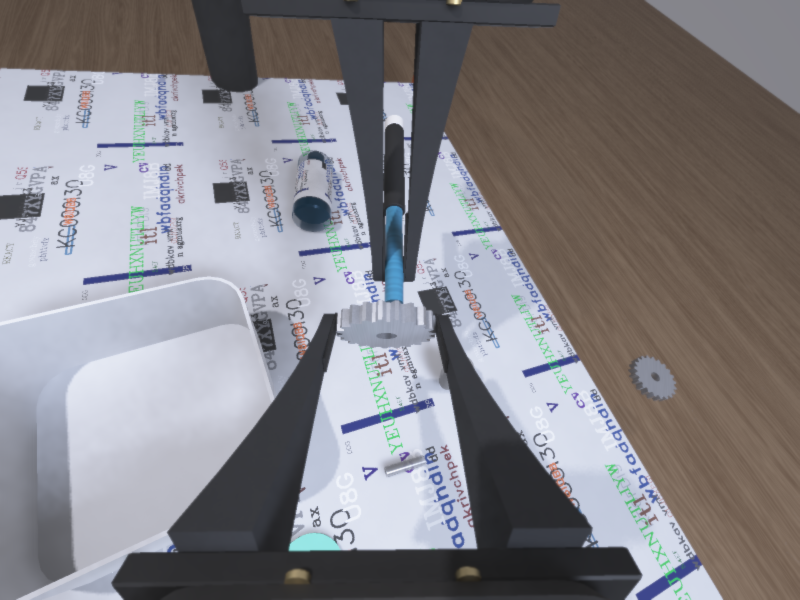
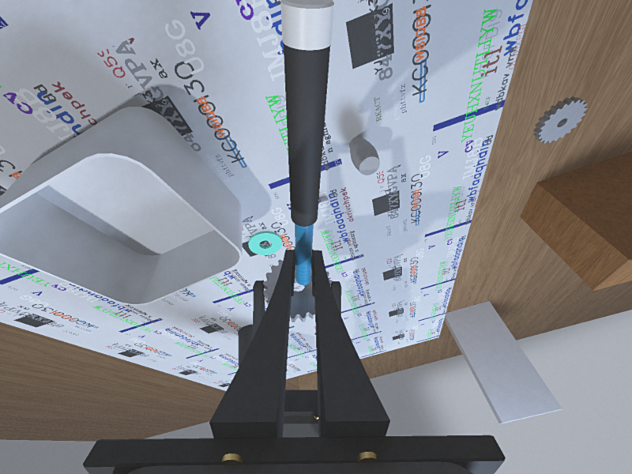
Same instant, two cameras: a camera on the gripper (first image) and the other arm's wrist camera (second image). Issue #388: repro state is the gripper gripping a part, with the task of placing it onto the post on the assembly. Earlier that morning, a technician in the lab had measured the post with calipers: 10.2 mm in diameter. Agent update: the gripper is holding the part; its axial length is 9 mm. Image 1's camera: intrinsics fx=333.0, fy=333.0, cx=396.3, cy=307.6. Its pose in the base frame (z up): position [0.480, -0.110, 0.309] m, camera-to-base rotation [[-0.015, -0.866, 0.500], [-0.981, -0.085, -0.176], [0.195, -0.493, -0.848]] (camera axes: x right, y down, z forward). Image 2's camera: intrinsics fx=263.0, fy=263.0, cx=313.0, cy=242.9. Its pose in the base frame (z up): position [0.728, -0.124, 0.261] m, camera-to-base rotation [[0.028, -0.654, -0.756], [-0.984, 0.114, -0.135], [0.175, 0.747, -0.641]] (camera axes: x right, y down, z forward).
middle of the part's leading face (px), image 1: x=386, y=318
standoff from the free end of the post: 8.8 mm
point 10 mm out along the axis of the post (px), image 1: x=394, y=320
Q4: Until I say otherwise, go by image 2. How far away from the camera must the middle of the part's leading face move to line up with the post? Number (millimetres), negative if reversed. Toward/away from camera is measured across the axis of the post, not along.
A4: -0.4
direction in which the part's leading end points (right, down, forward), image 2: [0.04, -0.54, -0.84]
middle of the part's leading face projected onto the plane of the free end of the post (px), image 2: x=297, y=278
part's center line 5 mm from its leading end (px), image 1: x=386, y=328
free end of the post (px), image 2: x=303, y=278
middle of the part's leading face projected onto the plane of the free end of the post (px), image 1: x=386, y=304
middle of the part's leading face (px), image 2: x=297, y=284
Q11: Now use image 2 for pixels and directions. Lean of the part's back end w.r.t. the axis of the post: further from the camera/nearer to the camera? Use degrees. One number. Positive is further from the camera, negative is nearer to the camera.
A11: 5
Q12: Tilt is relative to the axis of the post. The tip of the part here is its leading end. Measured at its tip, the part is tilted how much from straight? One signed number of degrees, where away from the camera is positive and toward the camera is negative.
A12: -5°
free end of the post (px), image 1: x=394, y=303
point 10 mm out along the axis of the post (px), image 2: x=303, y=285
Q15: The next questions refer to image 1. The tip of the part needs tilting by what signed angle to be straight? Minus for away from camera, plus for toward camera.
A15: -5°
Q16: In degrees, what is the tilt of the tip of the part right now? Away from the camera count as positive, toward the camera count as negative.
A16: -5°
